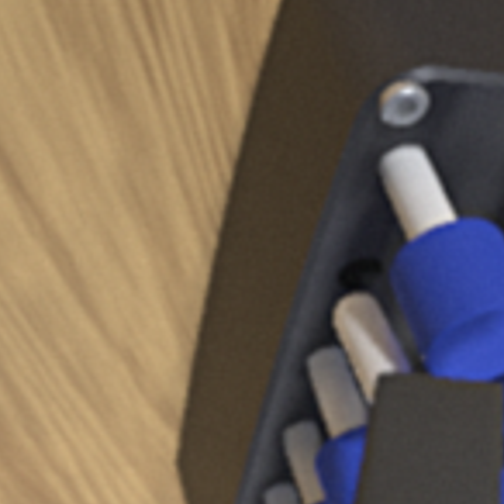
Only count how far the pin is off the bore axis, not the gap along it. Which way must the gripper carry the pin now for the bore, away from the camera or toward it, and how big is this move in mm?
Away from the camera, 6.8 mm.
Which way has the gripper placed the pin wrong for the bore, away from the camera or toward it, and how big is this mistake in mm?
Toward the camera, 6.8 mm.
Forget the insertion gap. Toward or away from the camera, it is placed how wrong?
Too much toward the camera
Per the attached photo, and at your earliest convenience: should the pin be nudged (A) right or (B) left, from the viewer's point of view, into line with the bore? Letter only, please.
A
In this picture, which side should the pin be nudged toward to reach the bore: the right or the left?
It should be nudged toward the right.
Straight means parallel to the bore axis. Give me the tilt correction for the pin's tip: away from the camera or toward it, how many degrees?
Toward the camera, 19°
